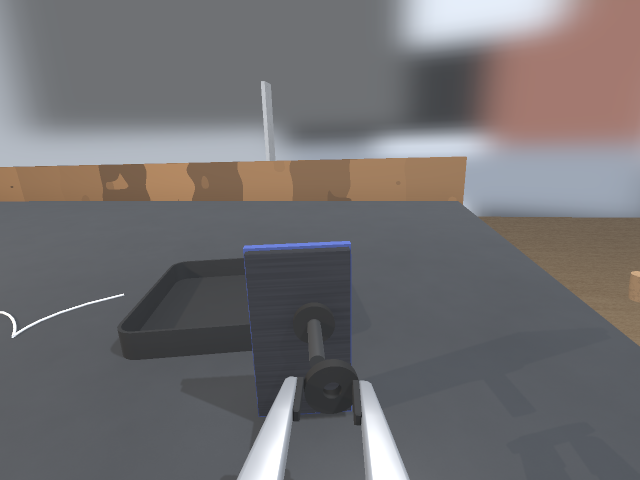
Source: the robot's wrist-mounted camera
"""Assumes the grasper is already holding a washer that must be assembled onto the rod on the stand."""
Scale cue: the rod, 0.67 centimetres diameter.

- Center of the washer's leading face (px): [330, 382]
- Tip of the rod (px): [317, 362]
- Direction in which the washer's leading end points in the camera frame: [-0.10, -0.26, 0.96]
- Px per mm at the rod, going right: 2.4
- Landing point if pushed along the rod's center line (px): [328, 363]
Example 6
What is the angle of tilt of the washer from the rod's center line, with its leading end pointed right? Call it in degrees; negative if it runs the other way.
-3
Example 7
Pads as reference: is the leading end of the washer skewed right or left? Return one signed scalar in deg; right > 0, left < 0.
-9
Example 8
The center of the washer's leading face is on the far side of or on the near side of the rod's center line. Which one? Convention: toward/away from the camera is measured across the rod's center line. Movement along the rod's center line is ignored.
Far side
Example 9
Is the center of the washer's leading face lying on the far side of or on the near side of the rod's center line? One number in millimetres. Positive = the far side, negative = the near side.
1
